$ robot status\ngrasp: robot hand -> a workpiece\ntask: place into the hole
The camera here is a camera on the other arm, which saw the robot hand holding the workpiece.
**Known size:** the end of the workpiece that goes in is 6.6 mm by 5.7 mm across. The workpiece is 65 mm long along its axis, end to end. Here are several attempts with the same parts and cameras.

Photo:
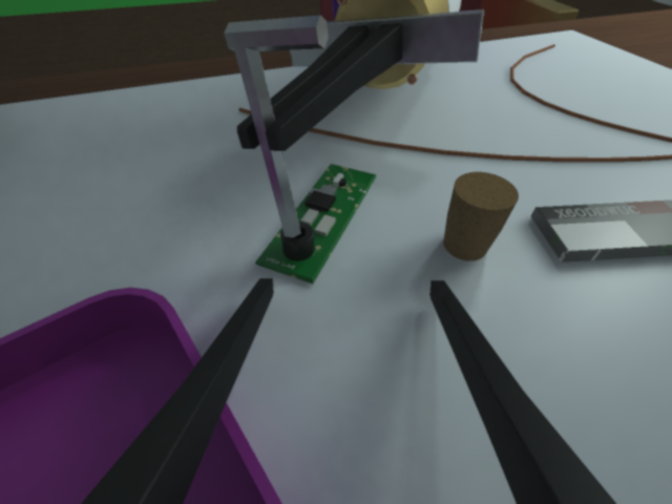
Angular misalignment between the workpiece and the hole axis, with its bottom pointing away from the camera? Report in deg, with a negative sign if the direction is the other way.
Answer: -7
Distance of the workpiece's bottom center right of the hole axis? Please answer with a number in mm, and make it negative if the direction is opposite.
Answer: -1.6

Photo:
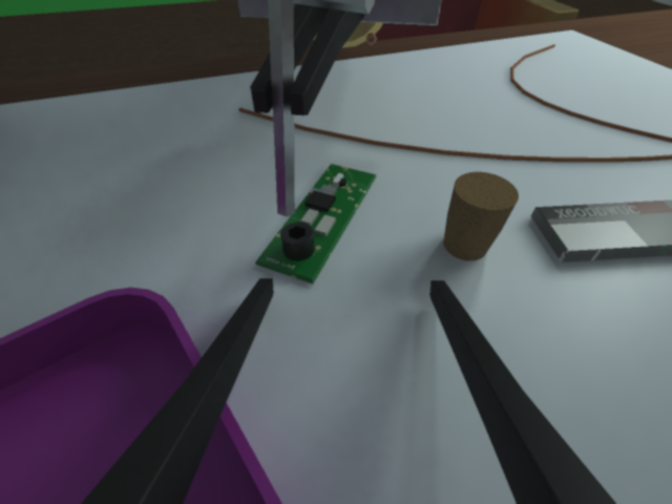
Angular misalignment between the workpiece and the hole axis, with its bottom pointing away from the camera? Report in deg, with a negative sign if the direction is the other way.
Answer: -6
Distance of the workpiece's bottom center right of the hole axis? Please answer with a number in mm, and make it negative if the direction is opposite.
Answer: -2.9

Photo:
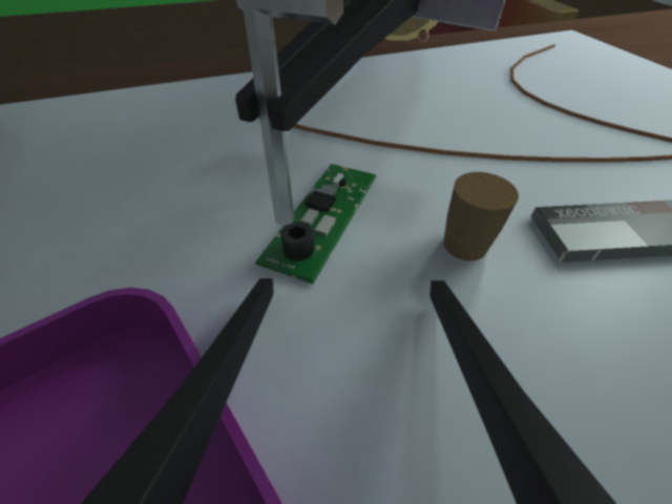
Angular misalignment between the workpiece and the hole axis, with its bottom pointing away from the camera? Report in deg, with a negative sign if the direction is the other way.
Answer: -6
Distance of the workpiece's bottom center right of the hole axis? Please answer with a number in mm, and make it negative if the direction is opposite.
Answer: -3.7

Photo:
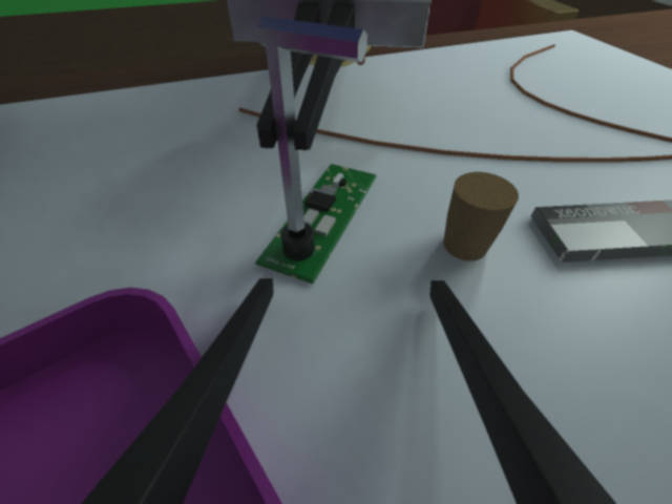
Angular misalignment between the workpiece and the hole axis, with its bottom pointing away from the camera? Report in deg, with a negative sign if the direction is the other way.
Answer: 0
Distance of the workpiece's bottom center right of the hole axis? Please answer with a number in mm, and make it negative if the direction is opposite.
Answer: 0.0

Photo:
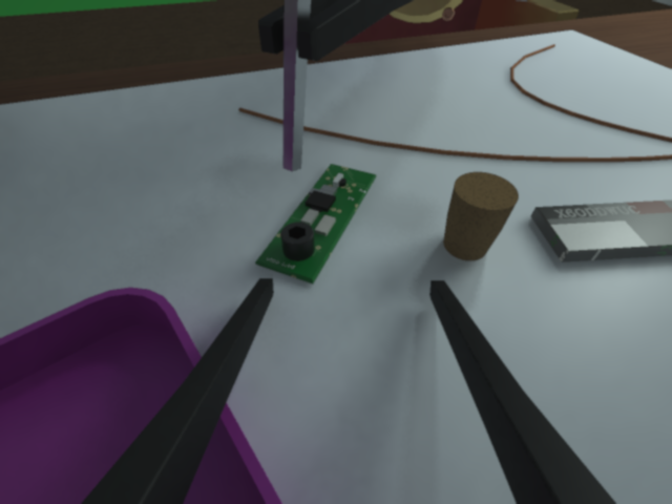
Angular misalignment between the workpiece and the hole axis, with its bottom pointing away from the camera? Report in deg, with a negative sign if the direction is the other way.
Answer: 2
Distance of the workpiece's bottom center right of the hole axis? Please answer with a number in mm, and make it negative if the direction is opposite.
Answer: 0.5

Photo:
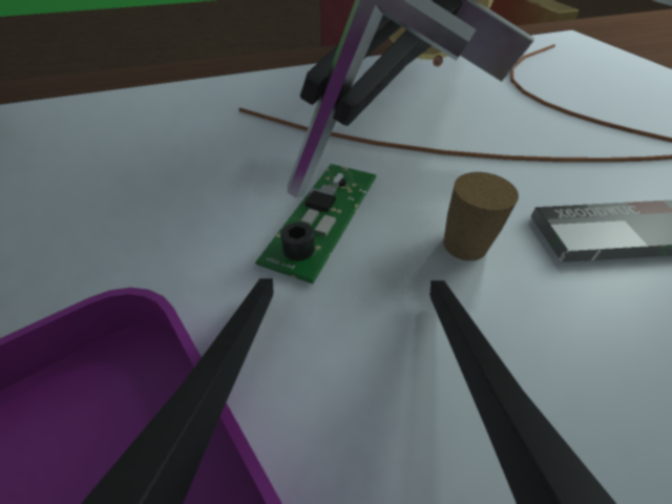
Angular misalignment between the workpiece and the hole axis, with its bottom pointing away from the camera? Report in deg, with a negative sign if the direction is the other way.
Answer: 10
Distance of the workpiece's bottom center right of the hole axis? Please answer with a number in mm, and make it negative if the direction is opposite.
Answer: 0.8

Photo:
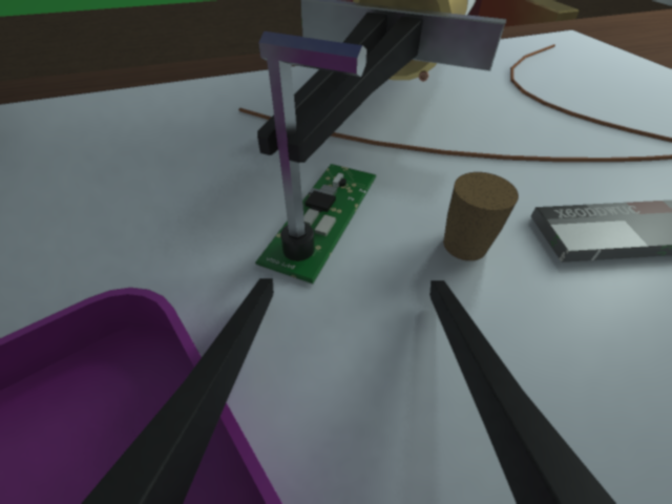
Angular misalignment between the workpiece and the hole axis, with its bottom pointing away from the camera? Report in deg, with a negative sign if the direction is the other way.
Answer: 0
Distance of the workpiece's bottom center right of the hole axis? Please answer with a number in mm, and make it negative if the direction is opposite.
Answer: 0.0

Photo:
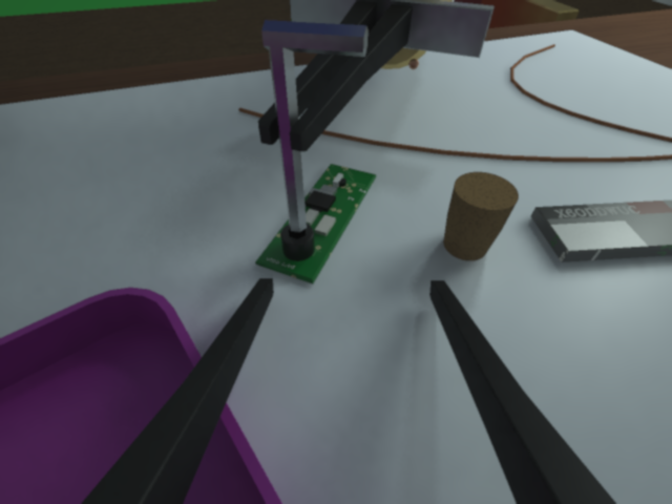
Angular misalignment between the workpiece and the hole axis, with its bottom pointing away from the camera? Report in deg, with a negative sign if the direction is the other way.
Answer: -3
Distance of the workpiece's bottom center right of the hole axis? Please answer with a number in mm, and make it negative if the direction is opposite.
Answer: 0.5
